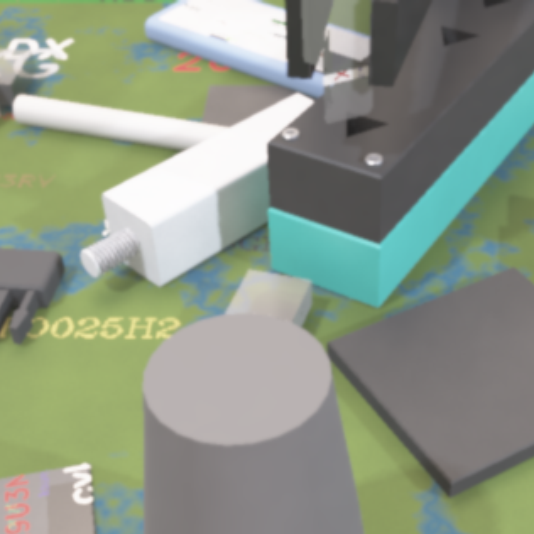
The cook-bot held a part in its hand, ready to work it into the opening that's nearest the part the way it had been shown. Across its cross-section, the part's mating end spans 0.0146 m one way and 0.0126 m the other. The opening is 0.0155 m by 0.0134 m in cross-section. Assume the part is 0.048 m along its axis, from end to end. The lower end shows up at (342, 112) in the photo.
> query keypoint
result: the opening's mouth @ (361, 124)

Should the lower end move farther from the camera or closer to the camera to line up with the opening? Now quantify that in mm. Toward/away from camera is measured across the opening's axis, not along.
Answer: 22.9 mm farther

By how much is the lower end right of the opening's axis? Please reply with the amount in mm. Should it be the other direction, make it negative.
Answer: -5.4

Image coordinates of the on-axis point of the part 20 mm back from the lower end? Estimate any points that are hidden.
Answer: (341, 45)

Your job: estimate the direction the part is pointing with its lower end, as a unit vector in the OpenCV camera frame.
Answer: [0.02, 0.70, 0.71]

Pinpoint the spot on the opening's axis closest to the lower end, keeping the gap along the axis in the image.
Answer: (361, 73)

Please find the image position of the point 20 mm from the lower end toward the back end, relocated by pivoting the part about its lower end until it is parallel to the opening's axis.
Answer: (342, 45)

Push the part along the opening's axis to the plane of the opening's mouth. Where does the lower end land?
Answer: (342, 164)

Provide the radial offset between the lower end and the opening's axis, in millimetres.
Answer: 23.5
